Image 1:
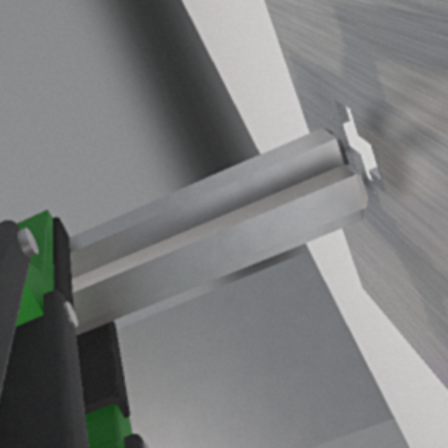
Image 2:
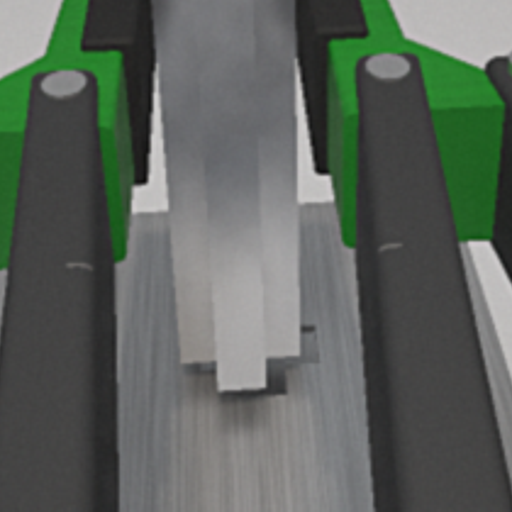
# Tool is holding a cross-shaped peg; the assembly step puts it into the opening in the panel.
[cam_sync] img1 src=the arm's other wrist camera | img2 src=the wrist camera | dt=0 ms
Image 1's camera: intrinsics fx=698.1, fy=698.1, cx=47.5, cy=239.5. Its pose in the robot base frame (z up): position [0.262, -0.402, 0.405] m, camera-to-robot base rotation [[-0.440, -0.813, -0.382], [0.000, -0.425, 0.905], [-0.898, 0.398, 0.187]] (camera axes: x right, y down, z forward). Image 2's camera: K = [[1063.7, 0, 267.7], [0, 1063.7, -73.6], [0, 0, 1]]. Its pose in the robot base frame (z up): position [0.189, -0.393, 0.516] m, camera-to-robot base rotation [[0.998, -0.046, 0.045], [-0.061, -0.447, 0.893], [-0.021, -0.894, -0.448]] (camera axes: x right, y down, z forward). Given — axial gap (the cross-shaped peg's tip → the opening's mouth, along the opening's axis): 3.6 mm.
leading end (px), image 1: (348, 171)
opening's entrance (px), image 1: (355, 146)
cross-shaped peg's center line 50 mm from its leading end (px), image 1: (131, 262)
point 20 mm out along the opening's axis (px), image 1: (265, 185)
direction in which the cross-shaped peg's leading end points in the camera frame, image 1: [0.90, -0.39, -0.20]
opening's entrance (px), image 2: (259, 347)
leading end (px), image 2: (240, 346)
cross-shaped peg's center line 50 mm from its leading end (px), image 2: (228, 105)
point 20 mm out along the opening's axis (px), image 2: (256, 261)
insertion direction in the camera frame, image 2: [0.02, 0.89, 0.45]
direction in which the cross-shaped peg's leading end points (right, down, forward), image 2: [0.02, 0.90, 0.43]
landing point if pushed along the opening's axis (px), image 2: (240, 361)
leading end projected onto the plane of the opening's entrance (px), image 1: (364, 164)
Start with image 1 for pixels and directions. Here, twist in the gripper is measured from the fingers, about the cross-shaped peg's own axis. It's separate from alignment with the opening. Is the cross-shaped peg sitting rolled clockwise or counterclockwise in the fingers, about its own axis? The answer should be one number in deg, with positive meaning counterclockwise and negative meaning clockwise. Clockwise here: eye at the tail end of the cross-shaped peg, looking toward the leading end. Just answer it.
0
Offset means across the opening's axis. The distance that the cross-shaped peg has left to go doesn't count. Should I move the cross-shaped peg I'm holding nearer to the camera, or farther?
I should move it farther.
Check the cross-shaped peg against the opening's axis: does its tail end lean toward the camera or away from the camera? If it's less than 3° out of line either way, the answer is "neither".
neither
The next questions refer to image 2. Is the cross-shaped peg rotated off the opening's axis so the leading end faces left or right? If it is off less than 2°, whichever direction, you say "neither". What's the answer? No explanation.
neither
